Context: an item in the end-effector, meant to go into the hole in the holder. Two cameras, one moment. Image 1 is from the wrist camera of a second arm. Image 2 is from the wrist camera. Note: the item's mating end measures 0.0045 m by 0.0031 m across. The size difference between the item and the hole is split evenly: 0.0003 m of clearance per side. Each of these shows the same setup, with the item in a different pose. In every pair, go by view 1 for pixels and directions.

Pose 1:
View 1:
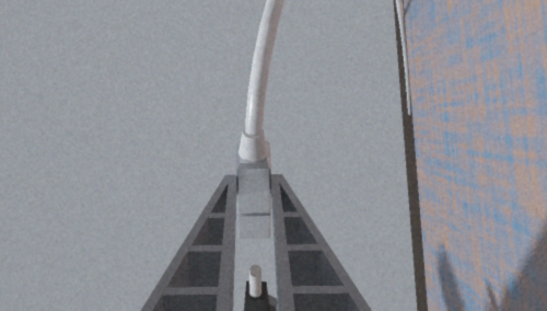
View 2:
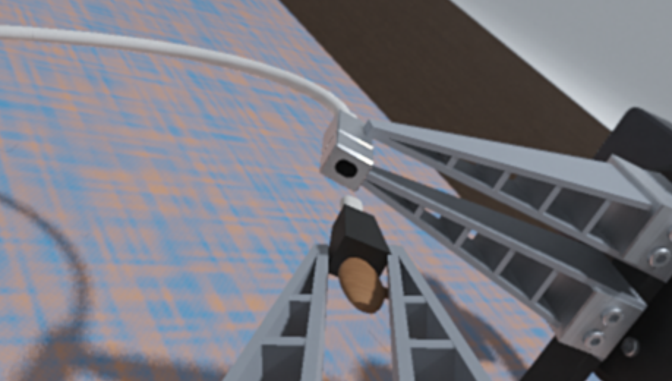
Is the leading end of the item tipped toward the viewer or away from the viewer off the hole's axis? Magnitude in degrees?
Away, 5 degrees

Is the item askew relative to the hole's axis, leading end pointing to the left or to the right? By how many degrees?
0 degrees

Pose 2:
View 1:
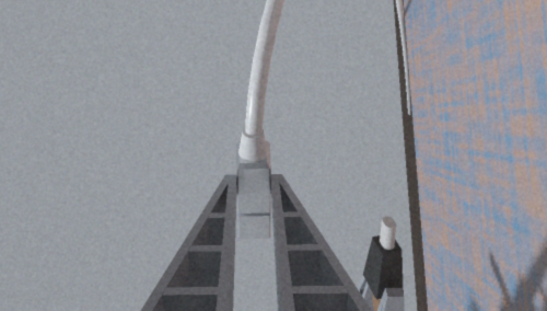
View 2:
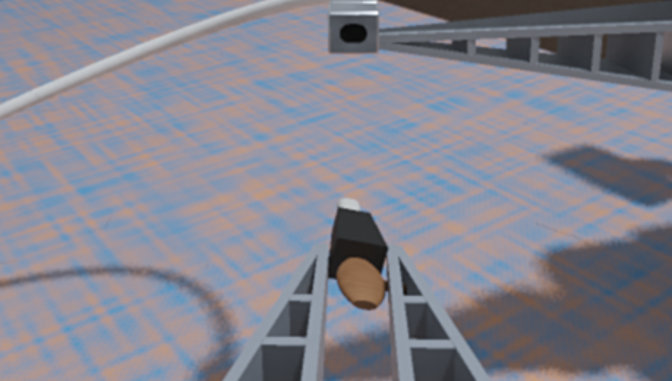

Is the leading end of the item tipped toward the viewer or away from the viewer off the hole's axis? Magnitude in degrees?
Away, 5 degrees

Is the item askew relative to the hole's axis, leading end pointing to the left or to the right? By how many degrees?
Left, 1 degree

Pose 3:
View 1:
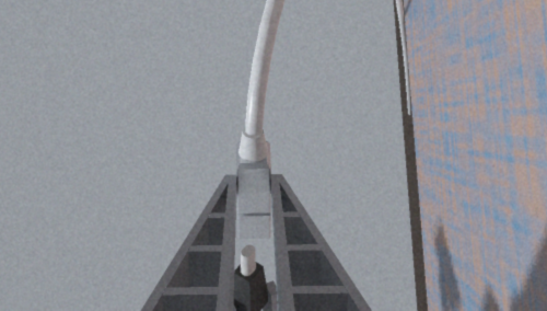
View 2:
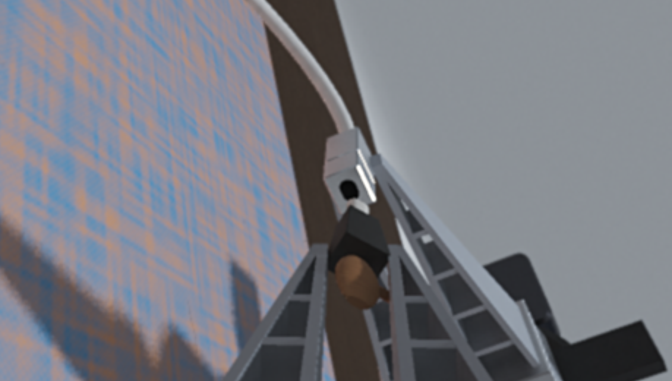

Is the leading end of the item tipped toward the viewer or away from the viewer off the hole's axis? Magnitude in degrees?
0 degrees

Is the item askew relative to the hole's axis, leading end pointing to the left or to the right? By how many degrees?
0 degrees

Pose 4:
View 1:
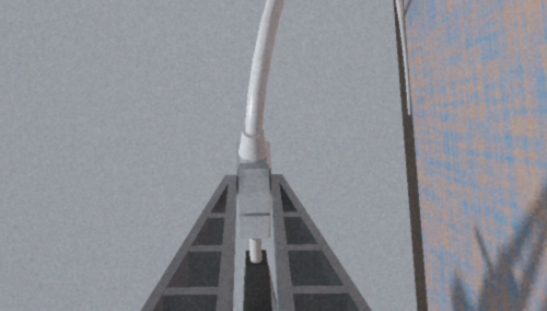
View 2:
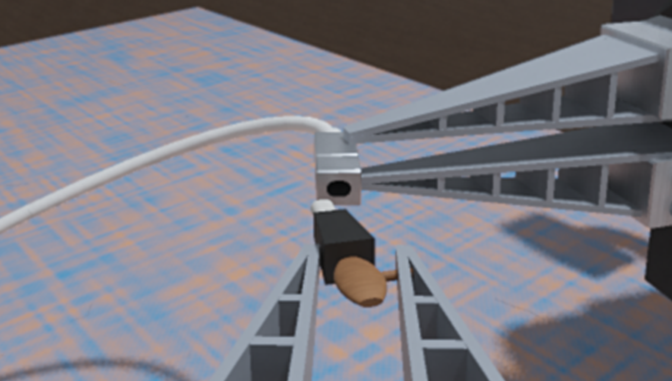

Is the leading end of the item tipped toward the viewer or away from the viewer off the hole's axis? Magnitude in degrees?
Away, 12 degrees

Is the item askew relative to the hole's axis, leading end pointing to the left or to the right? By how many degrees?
Left, 1 degree

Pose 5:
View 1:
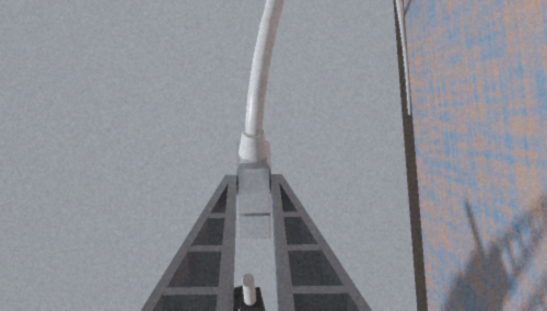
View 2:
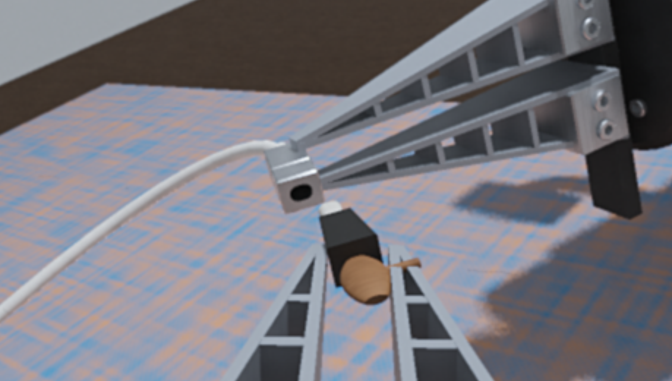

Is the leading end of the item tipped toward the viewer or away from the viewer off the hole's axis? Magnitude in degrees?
0 degrees

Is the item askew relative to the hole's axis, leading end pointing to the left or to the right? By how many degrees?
Left, 3 degrees

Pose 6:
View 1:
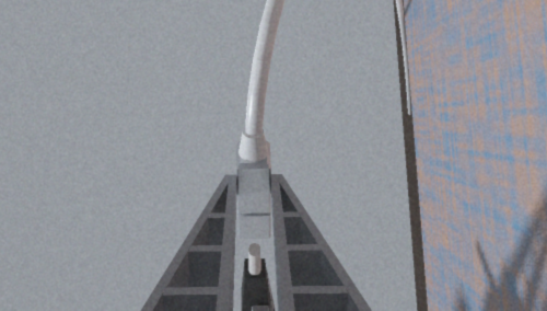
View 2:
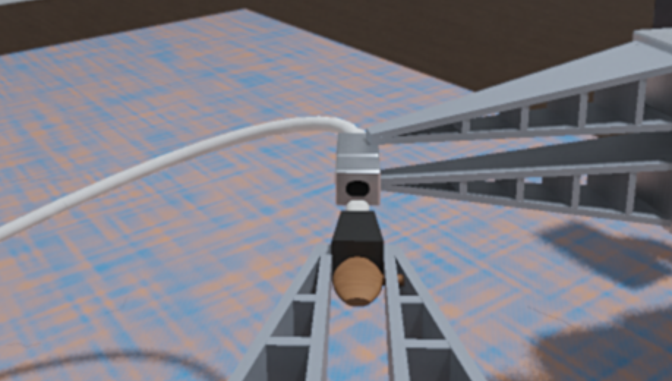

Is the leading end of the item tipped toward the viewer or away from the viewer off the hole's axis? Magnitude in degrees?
0 degrees

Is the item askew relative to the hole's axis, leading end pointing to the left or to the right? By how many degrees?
0 degrees
